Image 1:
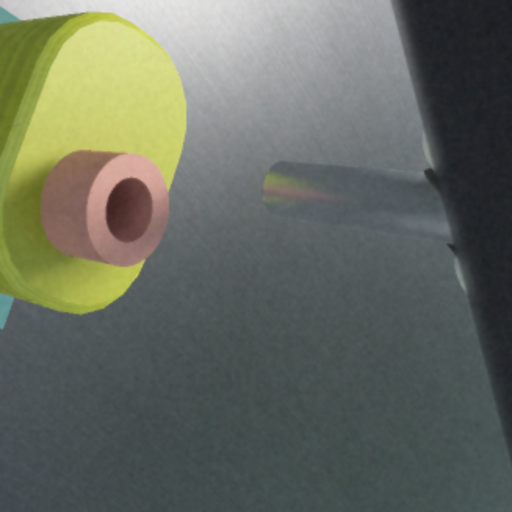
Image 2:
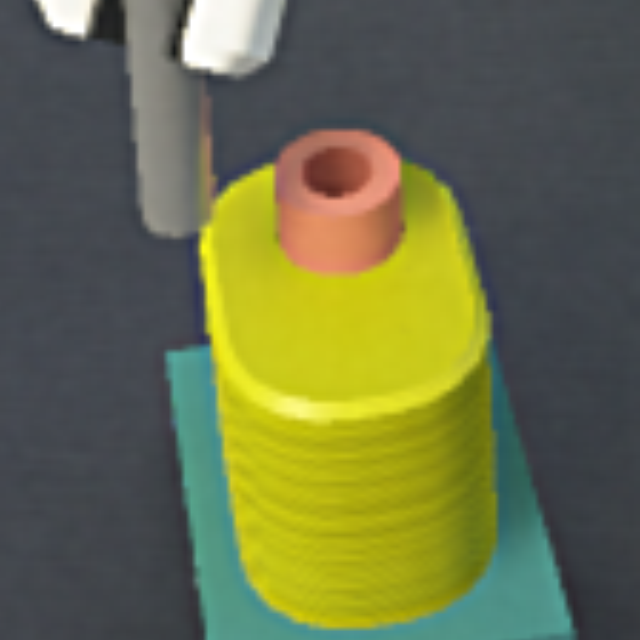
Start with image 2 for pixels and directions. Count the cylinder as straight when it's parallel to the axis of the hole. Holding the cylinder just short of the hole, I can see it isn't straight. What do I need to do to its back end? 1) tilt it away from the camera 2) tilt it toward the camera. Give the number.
2

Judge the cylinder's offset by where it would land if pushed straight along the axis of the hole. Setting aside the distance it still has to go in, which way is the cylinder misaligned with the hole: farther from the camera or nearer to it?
Nearer

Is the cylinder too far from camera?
No

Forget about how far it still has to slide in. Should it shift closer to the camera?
No

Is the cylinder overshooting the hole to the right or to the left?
left

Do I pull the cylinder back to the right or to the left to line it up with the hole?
right

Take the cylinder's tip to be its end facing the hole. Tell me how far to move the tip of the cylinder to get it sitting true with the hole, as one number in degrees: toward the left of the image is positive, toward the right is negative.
-2°

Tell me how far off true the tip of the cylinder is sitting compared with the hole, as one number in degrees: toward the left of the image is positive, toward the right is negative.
2°

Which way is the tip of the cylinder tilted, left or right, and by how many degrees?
Left, 2 degrees
